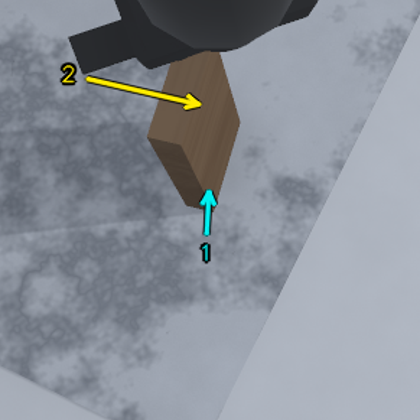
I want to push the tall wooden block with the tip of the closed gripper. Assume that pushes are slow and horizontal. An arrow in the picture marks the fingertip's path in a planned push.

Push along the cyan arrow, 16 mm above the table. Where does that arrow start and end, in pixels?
From (206, 233) to (208, 192)

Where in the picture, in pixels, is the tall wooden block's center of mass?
(199, 128)

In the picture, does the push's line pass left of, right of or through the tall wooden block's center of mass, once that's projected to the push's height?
Through it

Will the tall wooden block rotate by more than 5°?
No
